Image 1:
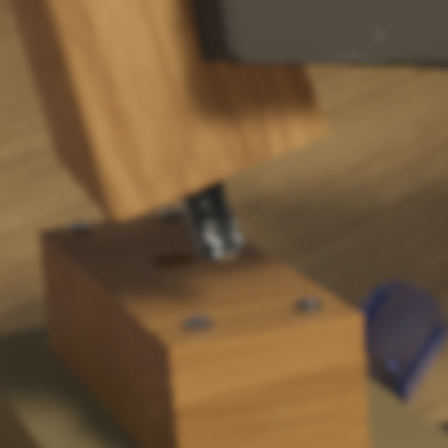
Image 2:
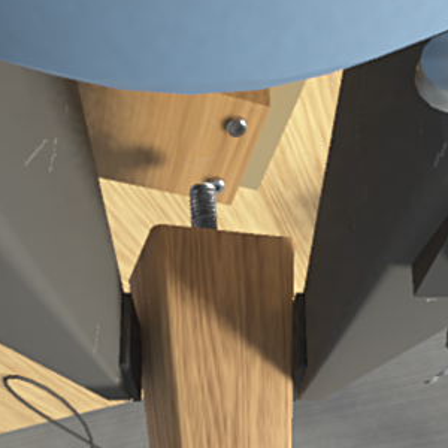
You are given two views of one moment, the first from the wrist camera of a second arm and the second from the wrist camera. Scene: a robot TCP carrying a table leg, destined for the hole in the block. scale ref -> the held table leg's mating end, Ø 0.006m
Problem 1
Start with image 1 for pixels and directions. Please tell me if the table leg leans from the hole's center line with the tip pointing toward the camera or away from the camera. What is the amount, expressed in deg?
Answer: 10 degrees away
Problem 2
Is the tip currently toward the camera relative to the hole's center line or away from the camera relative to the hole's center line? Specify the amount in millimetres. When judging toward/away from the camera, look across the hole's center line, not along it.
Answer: 30.7 mm toward
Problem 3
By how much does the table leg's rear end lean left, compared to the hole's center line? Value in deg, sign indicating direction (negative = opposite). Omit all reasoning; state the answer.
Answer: 13
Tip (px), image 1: [223, 250]
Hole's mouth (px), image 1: [175, 260]
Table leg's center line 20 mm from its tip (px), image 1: [177, 114]
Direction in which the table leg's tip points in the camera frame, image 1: [0.26, 0.82, 0.51]
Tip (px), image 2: [202, 189]
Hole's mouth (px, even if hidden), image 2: [54, 113]
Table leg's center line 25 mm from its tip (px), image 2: [208, 304]
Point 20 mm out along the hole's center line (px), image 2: [49, 194]
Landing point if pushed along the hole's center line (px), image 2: [201, 157]
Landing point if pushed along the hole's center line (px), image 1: [228, 313]
